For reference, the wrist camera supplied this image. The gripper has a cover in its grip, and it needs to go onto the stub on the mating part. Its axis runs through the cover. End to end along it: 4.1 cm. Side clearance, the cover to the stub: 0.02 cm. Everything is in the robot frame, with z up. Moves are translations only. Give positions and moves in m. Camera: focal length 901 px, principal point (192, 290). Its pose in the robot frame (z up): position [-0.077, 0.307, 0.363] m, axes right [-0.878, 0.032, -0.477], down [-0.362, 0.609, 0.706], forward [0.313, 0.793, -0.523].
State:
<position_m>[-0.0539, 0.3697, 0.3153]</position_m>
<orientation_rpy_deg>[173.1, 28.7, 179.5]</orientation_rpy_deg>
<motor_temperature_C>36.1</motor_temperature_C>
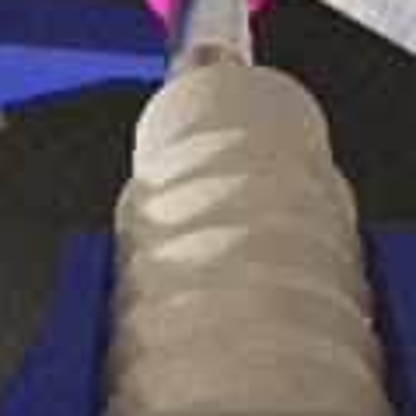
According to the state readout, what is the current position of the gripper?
[-0.0539, 0.3697, 0.3153]
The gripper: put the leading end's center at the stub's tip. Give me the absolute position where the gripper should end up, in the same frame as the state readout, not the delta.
[-0.0466, 0.3722, 0.3067]
